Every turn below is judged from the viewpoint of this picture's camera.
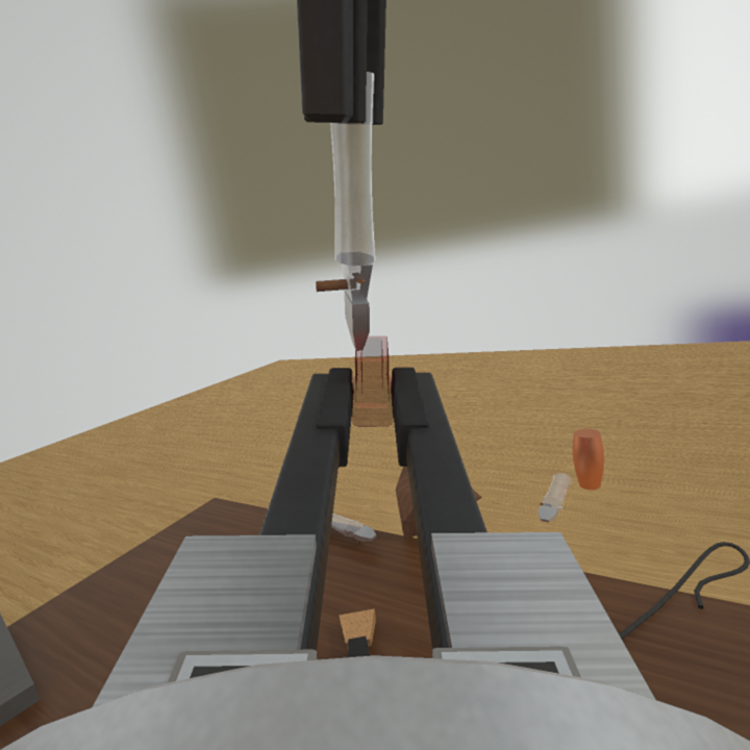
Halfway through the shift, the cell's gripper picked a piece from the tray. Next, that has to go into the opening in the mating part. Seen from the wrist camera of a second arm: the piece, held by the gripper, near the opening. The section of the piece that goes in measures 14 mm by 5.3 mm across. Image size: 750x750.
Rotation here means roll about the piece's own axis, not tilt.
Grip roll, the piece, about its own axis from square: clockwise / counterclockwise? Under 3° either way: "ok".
Counterclockwise

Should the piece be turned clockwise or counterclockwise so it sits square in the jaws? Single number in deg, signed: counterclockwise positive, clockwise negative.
-24

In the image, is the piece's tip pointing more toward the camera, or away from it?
Away
